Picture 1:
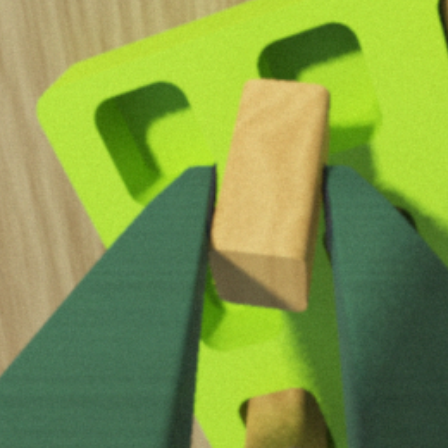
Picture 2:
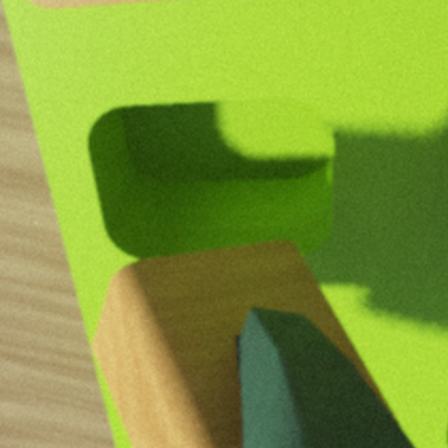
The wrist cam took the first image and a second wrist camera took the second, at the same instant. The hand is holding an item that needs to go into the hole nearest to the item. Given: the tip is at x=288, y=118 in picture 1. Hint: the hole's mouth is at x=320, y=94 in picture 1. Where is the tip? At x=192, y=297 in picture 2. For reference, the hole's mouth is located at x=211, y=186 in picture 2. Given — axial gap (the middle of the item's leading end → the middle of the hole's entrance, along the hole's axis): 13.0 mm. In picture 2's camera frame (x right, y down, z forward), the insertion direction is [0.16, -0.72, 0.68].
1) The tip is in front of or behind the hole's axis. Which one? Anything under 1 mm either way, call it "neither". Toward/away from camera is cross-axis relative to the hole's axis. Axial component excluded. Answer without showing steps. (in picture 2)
behind

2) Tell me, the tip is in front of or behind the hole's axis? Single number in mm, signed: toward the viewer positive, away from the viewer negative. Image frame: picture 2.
-7

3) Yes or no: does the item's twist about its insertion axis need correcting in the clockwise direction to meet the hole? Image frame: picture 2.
No

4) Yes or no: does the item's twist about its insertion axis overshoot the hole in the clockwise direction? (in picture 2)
Yes

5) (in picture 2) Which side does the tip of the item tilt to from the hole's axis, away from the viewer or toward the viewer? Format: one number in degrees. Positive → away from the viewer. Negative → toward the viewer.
-10.9

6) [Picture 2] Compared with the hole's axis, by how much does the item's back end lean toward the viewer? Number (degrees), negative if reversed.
-10.9

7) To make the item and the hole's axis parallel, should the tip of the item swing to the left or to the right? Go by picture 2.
right

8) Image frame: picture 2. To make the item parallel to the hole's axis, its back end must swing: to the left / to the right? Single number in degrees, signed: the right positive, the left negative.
-30.5
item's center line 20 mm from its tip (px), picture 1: x=273, y=200
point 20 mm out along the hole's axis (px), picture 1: x=321, y=127
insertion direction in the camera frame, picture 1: [0.05, -0.46, 0.89]
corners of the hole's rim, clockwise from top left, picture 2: x=78, y=107, x=333, y=94, x=332, y=258, x=111, y=261
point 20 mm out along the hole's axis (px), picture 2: x=191, y=294
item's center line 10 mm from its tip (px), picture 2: x=226, y=365
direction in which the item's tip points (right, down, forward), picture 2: [-0.35, -0.81, 0.47]
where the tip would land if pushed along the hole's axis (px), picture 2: x=204, y=230
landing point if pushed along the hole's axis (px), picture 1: x=290, y=97
